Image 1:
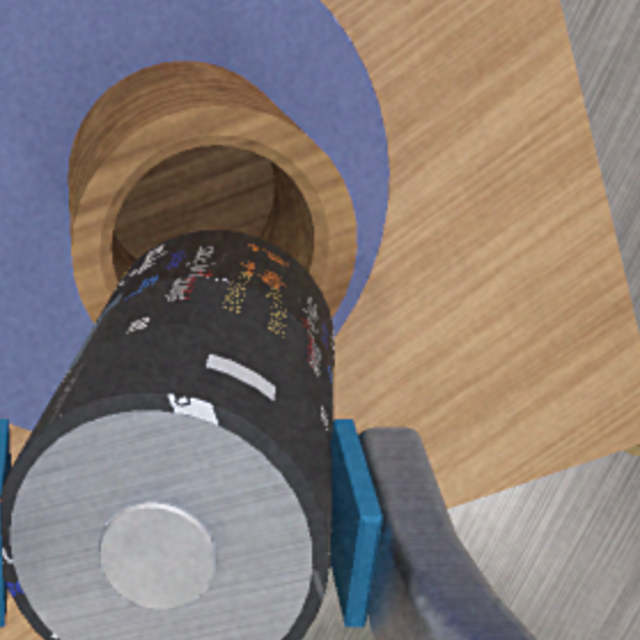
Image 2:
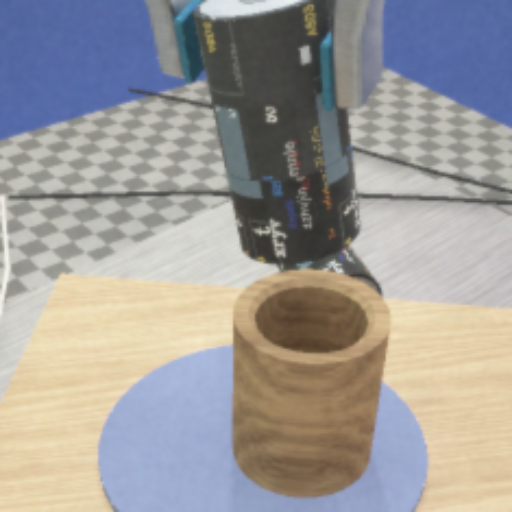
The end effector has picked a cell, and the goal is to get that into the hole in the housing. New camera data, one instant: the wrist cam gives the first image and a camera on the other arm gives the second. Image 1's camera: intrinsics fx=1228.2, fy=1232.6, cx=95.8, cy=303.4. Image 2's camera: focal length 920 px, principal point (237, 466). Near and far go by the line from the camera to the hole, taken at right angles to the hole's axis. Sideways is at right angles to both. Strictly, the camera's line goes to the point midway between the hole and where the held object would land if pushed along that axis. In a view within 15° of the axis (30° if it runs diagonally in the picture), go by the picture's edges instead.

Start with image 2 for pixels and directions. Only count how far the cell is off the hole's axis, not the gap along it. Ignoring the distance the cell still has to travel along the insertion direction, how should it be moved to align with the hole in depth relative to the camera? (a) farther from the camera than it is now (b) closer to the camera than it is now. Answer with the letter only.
a
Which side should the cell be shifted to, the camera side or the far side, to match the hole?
The far side, 3.9 mm.
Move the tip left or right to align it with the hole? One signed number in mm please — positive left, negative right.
-4.7
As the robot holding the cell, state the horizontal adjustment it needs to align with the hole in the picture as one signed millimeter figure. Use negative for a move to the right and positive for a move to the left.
-4.7 mm
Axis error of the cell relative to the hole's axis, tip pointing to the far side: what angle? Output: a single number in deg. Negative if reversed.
-5
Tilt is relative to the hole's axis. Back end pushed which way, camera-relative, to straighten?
Toward the camera.
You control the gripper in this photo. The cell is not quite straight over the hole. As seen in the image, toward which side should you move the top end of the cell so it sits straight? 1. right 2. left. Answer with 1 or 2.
1
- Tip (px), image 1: (217, 340)
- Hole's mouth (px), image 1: (214, 249)
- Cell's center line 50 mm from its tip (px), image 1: (172, 500)
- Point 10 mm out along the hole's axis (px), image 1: (222, 267)
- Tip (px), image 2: (300, 236)
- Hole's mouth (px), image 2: (311, 313)
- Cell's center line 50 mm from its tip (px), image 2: (270, 45)
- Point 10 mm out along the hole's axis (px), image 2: (313, 285)
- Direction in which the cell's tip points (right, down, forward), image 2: [0.19, 0.76, 0.62]
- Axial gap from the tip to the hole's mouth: 28.3 mm
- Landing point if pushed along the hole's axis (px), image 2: (295, 320)
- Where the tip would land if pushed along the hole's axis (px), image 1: (196, 281)
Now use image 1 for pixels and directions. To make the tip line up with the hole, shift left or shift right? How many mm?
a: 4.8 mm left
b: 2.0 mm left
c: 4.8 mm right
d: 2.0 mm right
c
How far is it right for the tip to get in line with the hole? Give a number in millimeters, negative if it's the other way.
4.8
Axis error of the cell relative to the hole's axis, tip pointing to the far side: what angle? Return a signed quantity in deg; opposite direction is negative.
5
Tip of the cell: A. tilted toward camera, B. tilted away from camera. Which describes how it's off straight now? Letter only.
B
